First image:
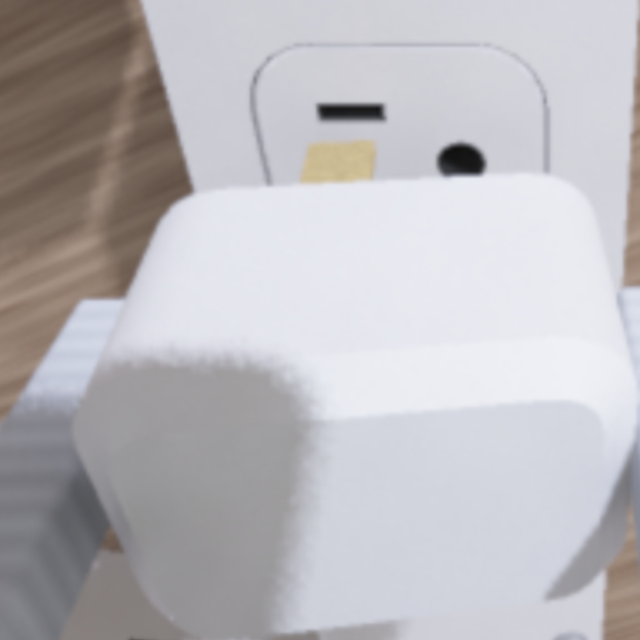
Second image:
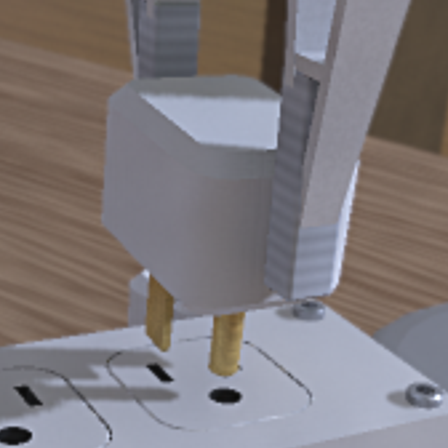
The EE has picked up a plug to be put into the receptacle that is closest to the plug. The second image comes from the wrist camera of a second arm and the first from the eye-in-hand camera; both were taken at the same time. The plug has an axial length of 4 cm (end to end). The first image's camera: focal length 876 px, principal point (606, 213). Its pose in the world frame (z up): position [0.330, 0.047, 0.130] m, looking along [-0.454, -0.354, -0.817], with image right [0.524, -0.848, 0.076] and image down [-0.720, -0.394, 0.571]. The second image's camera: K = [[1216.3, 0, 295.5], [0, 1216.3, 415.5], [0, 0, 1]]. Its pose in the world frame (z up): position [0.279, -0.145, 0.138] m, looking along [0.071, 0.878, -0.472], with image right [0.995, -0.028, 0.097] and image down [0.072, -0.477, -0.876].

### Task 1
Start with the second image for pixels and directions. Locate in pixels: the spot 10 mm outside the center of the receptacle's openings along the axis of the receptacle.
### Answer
(212, 324)

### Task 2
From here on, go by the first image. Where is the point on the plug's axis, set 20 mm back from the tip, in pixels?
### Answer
(393, 324)

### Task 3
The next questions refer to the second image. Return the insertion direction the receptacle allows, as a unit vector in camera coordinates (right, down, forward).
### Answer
[-0.10, 0.88, 0.47]

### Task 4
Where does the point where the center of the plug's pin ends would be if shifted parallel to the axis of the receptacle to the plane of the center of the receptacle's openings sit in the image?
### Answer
(204, 380)

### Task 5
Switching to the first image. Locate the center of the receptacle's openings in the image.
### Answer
(407, 164)

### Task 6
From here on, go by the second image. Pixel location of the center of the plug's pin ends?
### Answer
(206, 352)

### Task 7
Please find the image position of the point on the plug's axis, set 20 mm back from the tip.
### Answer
(218, 240)

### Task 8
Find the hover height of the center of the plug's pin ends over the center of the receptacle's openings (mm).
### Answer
5.1

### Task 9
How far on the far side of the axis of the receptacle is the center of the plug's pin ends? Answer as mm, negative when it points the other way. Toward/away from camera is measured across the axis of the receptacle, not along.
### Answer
-0.4

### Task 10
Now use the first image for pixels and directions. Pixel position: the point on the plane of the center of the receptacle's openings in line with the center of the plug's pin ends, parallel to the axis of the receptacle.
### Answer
(407, 170)

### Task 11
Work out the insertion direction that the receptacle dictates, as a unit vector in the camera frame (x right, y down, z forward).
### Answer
[-0.08, -0.57, 0.82]

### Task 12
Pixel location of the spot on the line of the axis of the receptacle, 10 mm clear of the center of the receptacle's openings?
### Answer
(395, 216)

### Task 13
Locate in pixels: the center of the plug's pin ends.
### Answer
(402, 196)

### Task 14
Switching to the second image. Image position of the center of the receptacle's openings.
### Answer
(208, 380)

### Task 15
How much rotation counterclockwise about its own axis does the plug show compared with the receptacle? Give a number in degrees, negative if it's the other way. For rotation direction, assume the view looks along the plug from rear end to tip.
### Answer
0.0

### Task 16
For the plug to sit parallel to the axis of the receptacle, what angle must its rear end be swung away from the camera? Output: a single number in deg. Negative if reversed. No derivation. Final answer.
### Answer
3.9

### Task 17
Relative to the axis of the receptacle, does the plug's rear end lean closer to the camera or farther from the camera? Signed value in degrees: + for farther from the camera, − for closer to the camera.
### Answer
-3.9

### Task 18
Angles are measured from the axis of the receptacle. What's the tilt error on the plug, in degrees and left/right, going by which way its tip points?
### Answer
2.1° left

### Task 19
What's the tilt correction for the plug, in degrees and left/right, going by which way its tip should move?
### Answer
2.1° right
